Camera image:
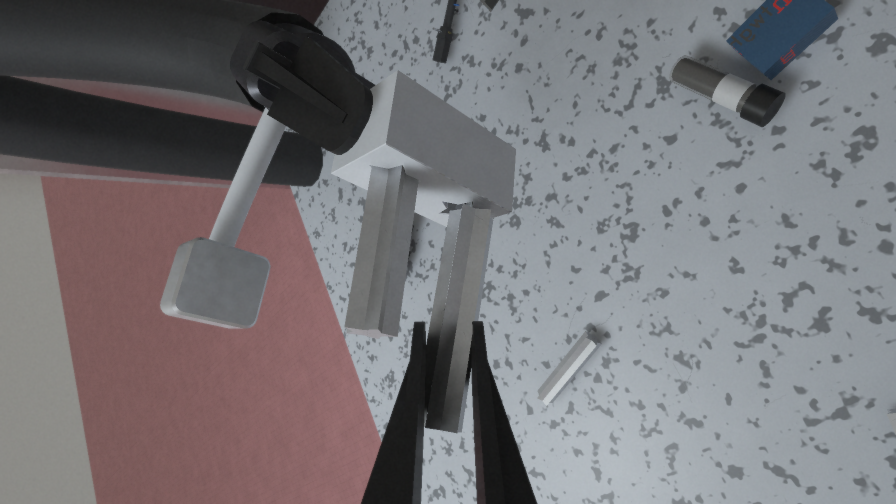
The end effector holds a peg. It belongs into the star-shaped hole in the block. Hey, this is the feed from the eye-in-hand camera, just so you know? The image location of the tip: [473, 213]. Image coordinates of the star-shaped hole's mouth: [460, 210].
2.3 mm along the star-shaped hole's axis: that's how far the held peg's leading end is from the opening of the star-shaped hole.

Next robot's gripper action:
Swing the peg's back end 4 degrees right and 3 degrees closer to the camera, pivoting on its tip. Twist it 20 degrees counterclockwise, as seen from its back end. Move the peg 0.40 cm left and 0.42 cm farther from the camera. Then push it straight in.
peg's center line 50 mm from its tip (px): [447, 374]
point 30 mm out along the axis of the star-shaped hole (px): [451, 300]
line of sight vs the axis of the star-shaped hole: 65 degrees
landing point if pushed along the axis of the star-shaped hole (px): [473, 206]
